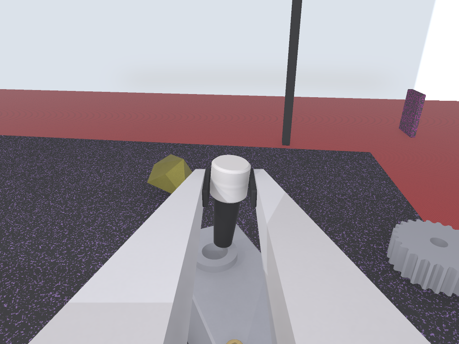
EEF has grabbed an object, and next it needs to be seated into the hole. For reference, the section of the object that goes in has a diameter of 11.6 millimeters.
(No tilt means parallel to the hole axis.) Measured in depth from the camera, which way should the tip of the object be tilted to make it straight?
Toward the camera
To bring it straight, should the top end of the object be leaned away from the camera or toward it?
Lean it 3.8 degrees away from the camera.
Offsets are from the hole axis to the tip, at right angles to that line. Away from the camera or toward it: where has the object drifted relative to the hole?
Away from it
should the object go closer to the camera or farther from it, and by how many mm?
closer to the camera, 4.3 mm
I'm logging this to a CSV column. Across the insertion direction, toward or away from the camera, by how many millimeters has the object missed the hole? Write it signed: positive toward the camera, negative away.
-4.3
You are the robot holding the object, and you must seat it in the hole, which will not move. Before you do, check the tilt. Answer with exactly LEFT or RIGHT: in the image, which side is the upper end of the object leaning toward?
RIGHT
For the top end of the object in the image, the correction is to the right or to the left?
left
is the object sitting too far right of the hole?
yes
